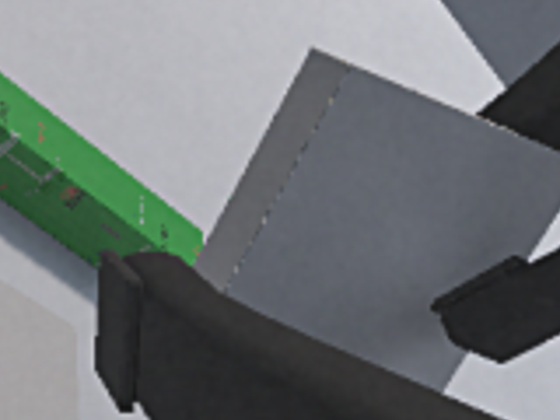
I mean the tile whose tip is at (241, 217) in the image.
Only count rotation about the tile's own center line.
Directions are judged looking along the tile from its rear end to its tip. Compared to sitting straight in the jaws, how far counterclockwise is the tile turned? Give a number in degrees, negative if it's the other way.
-29
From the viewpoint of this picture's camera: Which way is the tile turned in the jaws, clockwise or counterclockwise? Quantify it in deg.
counterclockwise, 29°
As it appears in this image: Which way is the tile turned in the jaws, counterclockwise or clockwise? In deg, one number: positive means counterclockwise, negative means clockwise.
29
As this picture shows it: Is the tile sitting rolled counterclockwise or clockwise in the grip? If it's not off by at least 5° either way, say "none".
counterclockwise
